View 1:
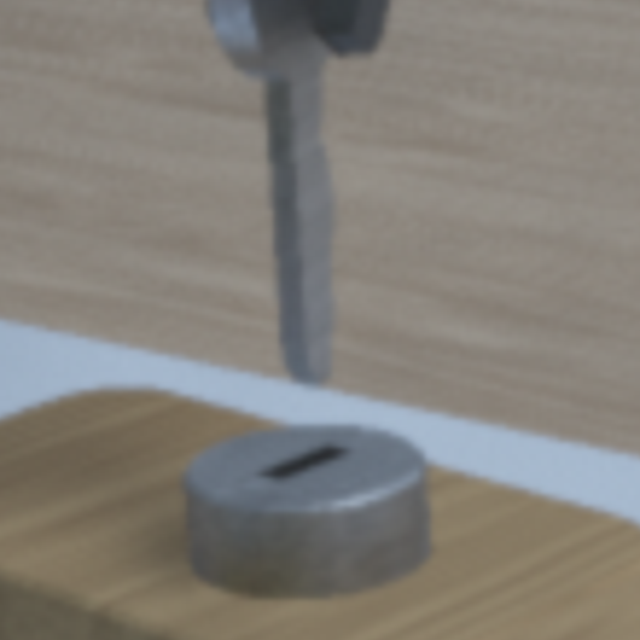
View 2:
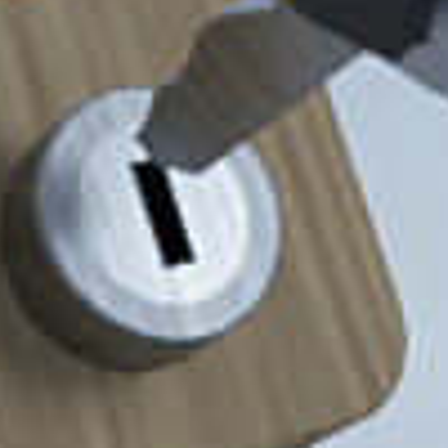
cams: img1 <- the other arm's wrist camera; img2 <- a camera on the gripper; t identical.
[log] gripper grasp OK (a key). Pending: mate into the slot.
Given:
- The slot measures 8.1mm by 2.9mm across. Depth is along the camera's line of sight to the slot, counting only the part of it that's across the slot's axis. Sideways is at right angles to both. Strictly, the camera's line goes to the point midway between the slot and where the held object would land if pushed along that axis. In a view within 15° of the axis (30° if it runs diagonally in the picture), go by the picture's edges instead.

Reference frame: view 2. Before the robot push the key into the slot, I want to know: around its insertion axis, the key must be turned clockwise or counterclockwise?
Clockwise
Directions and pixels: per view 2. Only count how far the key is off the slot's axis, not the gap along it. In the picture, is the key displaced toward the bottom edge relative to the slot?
No
